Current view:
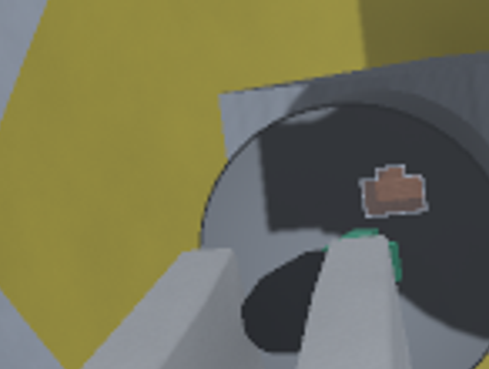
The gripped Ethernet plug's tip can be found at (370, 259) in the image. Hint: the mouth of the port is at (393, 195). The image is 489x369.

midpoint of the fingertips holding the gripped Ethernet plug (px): (295, 309)
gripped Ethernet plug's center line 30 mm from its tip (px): (286, 316)
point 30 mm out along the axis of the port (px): (372, 226)
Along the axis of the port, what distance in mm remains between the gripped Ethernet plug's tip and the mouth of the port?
Hard to tell from nearly end-on: roughly 9 to 30 mm. A look from the side would help.
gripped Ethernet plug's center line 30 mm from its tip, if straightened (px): (341, 308)
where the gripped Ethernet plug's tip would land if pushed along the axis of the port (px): (389, 227)
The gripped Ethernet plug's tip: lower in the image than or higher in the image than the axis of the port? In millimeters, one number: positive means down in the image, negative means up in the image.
6.7
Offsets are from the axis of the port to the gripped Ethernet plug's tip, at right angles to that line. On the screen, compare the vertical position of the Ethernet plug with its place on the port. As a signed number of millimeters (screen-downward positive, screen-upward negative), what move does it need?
-6.7 mm
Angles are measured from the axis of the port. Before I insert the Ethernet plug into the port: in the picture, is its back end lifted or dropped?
Dropped
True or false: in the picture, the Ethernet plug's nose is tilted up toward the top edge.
True
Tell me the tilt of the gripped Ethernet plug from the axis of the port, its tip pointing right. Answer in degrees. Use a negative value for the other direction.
17
